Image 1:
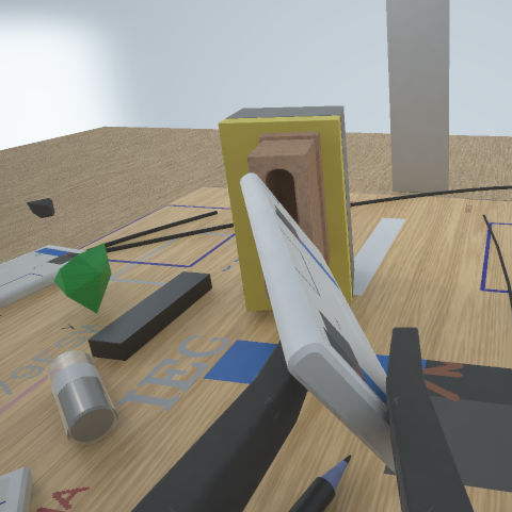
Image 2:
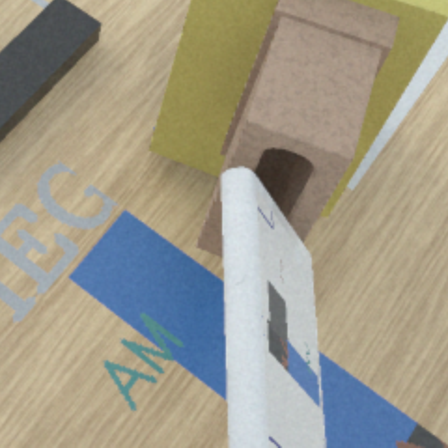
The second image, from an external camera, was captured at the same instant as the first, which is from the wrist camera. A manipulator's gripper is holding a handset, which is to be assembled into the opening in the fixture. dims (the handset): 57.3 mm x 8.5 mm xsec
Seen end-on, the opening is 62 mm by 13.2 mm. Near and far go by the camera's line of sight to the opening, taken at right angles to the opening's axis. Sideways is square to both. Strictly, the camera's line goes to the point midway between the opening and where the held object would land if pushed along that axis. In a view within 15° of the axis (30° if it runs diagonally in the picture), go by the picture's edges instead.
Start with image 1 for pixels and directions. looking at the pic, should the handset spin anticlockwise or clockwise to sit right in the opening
clockwise
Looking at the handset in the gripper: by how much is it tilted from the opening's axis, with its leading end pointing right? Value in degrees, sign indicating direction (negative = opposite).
-16
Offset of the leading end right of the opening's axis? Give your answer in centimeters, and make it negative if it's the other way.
-0.3
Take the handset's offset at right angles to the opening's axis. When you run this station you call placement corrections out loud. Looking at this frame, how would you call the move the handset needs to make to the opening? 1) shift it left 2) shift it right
2
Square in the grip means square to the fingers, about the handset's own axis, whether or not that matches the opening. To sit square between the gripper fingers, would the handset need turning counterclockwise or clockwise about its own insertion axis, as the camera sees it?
Clockwise
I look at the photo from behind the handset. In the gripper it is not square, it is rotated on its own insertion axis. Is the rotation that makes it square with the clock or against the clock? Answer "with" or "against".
with
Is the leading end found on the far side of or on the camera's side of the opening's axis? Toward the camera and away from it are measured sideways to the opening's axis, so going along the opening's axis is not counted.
camera's side
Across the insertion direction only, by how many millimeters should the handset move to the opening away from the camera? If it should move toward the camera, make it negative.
+7 mm
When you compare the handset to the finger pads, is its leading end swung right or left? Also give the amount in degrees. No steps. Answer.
left, 25°
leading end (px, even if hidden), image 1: x=283, y=220
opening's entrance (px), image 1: x=285, y=230
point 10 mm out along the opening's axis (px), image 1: x=281, y=238
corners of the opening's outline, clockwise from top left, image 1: x=263, y=170, x=292, y=169, x=304, y=284, x=278, y=286
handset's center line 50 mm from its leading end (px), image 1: x=302, y=265
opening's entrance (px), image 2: x=265, y=208
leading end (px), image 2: x=268, y=214
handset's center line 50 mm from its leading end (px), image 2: x=278, y=405
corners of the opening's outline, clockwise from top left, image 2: x=266, y=144, x=318, y=163, x=263, y=263, x=220, y=246
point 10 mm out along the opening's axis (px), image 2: x=255, y=239
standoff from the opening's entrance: 0.5 cm
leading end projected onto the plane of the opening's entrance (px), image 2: x=273, y=197
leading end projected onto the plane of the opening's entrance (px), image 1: x=284, y=216
